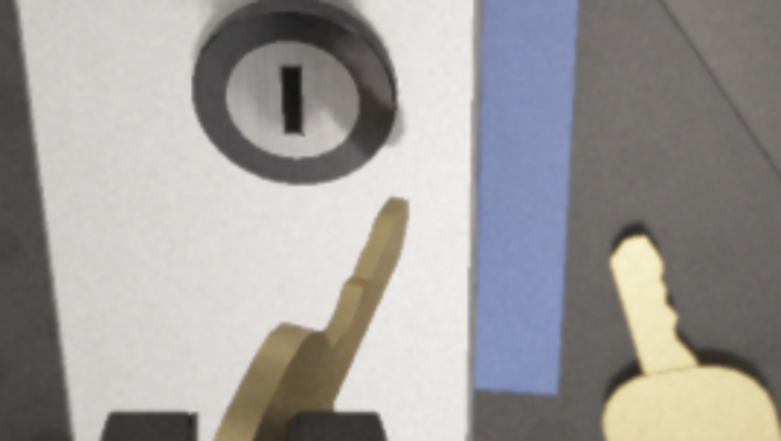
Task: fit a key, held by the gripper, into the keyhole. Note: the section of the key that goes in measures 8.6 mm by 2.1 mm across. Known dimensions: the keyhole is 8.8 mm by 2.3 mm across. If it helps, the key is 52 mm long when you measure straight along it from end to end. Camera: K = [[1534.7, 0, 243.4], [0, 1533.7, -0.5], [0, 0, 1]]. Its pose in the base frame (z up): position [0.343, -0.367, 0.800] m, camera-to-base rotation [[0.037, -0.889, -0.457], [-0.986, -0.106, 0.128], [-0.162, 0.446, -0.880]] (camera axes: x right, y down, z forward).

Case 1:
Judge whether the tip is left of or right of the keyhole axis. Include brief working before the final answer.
Tip at [400, 206], keyhole at [292, 100]
Gap along the axis ≈ 5.8 mm
Pushed straight in, it lands at [403, 176]
Its miss has a component of 124.0 px right
Scale that way ≈ 9.11 px/mm
Offset = 124.0 / 9.11 = 13.6 mm
=> Right
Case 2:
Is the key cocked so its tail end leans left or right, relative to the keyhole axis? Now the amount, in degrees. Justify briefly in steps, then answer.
Tip at [400, 206]
20 mm back along its center line: [337, 337]
If it were straight, that would be at [384, 323]
The difference has a component of 42.7 px left
At about 10.39 px/mm, that's 42.7 / 10.39 = 4.1 mm
Its tail end leans asin(4.1 / 20) = 12° that way, so its tip points right
=> 12° left
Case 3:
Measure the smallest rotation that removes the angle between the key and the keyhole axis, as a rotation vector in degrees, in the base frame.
[13, 9, 0]
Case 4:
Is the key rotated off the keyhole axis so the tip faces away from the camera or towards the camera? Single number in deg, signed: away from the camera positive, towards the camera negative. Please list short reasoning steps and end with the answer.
If it were straight, the key would be seen about 34° from end-on
It's seen about 45° from end-on
Its tail end leans 45 - 34 = 11° away from the camera, so its tip points towards the camera
=> -11
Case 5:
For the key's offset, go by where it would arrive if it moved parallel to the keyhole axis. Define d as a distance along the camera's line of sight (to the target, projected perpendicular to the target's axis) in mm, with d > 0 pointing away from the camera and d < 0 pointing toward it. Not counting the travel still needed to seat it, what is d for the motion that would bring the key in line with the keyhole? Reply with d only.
-6.9
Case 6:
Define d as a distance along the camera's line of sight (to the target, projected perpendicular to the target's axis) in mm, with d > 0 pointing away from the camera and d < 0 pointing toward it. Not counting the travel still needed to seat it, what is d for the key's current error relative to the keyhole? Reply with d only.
6.9
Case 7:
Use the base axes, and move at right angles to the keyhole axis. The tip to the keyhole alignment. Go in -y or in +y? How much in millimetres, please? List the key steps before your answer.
Move right ≈ -13.6 mm, along [-0.10, -1.00, 0.00]
Move away from the camera ≈ -6.9 mm, along [-1.00, 0.10, 0.00]
y: -13.6 × -1.0 + -6.9 × 0.1 = 12.9 mm
=> 12.9 mm +y
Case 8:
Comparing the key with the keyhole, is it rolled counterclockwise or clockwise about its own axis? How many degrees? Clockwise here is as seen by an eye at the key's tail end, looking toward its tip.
1° clockwise
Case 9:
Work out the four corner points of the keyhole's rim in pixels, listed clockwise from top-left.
[280, 64], [301, 65], [304, 135], [283, 134]
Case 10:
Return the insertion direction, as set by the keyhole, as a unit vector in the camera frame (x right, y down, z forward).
[0.16, -0.45, 0.88]
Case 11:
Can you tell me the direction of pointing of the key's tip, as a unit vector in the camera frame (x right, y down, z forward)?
[0.38, -0.54, 0.75]
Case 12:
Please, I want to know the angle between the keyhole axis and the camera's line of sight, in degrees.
31
